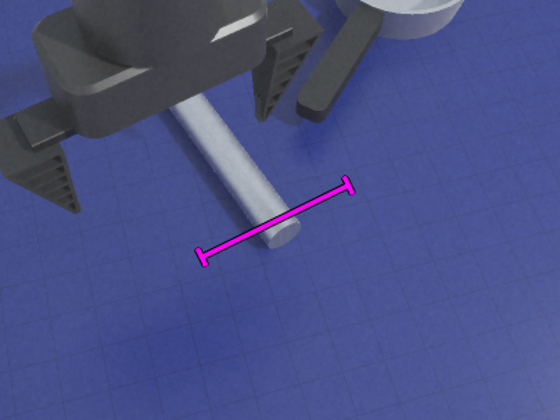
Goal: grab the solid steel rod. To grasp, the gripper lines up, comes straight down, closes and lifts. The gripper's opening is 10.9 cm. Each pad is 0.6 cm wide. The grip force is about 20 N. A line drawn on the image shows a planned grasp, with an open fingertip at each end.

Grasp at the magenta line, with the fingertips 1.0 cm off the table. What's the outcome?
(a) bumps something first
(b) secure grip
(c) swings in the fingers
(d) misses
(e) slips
c
